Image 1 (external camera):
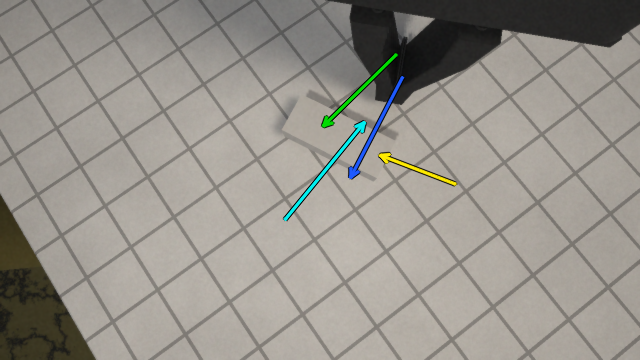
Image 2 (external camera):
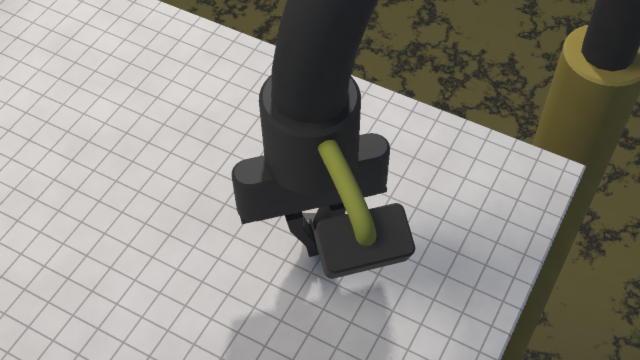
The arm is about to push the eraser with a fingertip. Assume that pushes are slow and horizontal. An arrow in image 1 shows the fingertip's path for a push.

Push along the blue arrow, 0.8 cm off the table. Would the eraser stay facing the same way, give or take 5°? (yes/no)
no
